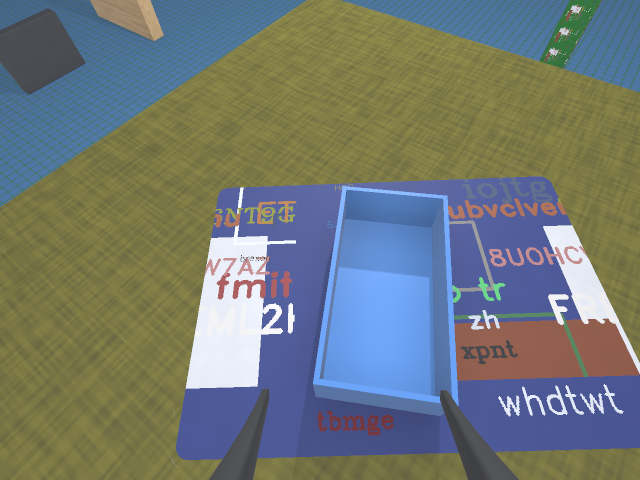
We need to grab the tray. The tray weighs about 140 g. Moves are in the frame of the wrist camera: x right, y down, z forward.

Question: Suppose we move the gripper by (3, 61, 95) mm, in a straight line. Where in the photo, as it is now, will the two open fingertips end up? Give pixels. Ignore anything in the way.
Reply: (291, 421) and (401, 423)

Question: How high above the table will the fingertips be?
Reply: 15 mm

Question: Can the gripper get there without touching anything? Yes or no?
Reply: Yes

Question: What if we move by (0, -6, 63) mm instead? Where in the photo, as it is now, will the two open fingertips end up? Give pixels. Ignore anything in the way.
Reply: (282, 343) and (407, 344)

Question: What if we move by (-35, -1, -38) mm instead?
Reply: (158, 435) and (377, 438)

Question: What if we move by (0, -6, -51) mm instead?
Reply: (247, 441) and (492, 444)

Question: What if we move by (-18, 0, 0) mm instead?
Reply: (230, 392) and (400, 394)
